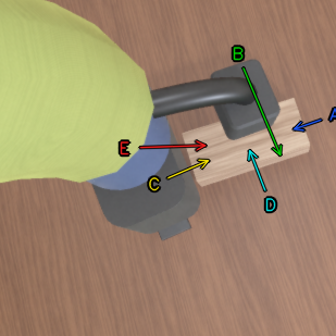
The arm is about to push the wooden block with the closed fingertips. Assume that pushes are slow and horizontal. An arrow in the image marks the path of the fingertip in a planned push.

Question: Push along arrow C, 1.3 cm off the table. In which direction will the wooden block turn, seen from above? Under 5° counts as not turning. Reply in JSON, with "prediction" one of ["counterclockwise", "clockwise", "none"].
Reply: {"prediction": "none"}

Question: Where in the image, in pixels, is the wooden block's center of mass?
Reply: [247, 142]

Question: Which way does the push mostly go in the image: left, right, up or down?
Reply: right
